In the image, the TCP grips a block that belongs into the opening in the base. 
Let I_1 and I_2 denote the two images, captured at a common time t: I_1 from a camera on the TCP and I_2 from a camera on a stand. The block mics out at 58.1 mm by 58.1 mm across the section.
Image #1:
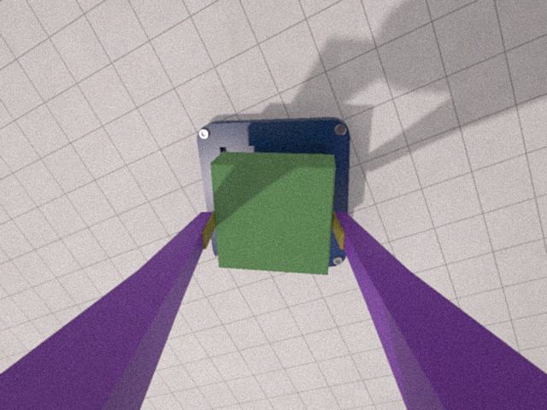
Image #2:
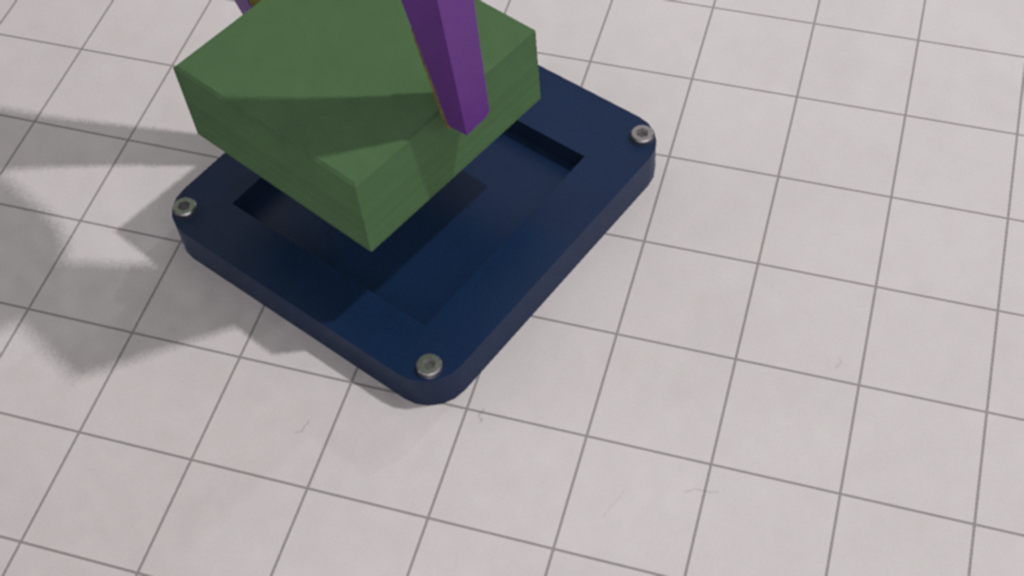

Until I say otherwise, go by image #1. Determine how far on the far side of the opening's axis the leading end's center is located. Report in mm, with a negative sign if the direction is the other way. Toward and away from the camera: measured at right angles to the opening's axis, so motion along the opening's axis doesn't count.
-5.9
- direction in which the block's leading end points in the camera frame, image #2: [0.07, 0.58, 0.81]
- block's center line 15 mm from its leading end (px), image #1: [273, 215]
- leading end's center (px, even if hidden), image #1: [277, 204]
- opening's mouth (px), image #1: [274, 195]
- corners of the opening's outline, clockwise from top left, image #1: [219, 146], [325, 144], [325, 241], [230, 239]
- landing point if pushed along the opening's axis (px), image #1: [282, 189]
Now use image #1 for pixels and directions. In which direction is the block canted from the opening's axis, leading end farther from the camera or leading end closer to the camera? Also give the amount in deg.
0°
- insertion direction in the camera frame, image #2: [0.05, 0.57, 0.82]
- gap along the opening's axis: 23.5 mm
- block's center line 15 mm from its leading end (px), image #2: [359, 73]
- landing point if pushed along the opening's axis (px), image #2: [382, 181]
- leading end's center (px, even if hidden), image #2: [369, 118]
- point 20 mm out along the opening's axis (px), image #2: [399, 126]
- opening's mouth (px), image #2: [409, 179]
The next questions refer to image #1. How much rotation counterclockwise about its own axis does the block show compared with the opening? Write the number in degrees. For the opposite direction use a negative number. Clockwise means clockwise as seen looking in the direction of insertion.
-3
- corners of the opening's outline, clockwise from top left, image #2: [231, 203], [395, 54], [584, 156], [425, 325]
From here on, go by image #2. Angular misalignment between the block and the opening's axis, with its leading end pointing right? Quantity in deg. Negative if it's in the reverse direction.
1
